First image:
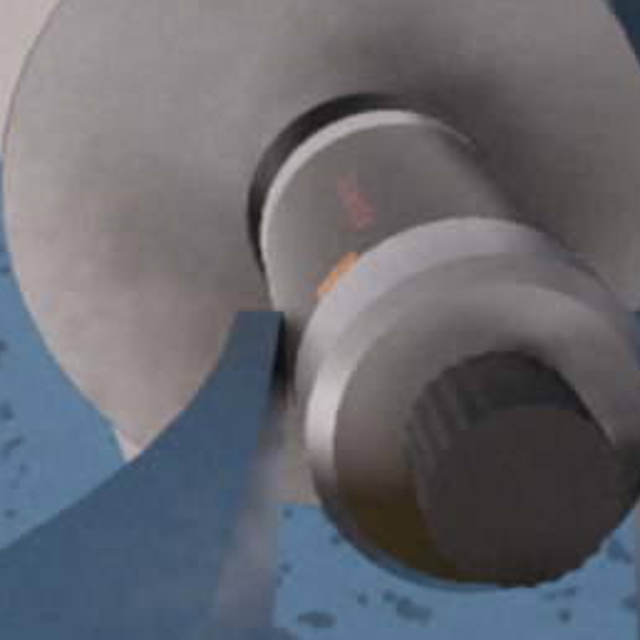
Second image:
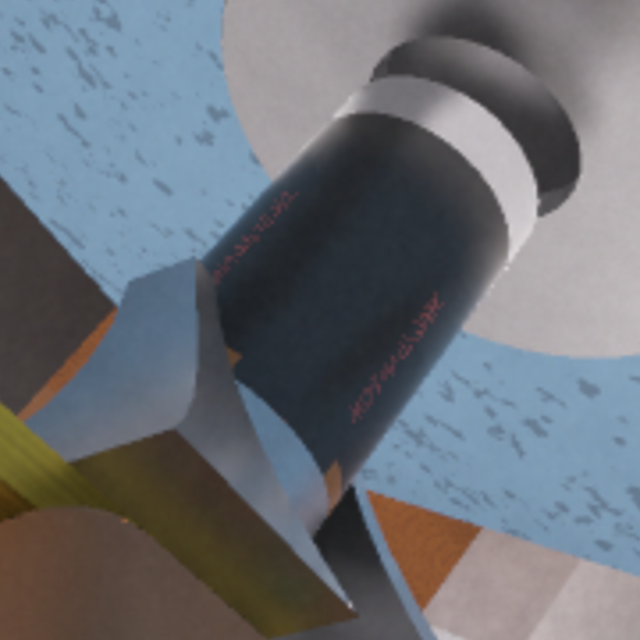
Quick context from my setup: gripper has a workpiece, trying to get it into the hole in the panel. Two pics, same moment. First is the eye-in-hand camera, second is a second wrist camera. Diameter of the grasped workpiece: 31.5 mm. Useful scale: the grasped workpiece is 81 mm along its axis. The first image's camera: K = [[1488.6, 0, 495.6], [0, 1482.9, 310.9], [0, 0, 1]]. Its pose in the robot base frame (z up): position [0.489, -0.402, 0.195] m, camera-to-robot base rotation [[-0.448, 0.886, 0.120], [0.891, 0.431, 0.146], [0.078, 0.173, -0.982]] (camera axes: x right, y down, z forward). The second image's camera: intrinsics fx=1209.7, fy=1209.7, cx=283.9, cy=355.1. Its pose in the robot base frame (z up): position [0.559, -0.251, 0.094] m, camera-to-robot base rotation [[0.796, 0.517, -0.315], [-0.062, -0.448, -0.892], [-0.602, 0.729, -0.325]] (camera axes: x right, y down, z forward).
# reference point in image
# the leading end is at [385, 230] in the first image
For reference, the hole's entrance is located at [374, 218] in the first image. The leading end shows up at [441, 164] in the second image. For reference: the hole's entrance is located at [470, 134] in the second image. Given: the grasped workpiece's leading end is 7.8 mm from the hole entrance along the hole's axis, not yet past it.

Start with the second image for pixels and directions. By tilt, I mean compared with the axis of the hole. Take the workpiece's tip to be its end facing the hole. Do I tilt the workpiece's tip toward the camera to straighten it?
Yes.
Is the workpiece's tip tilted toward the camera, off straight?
No.
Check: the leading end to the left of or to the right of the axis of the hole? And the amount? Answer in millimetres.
1.0 mm left
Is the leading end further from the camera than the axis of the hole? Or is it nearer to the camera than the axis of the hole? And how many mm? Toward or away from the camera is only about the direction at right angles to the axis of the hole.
0.4 mm nearer
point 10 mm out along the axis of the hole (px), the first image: [378, 238]
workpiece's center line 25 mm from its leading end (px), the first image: [415, 287]
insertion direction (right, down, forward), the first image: [-0.12, -0.32, 0.94]
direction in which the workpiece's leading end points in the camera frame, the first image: [-0.20, -0.31, 0.93]
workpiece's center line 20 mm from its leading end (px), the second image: [368, 254]
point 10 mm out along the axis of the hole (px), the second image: [439, 180]
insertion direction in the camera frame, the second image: [0.51, -0.73, 0.45]
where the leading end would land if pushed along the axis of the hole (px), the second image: [465, 129]
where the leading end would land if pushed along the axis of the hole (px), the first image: [382, 214]
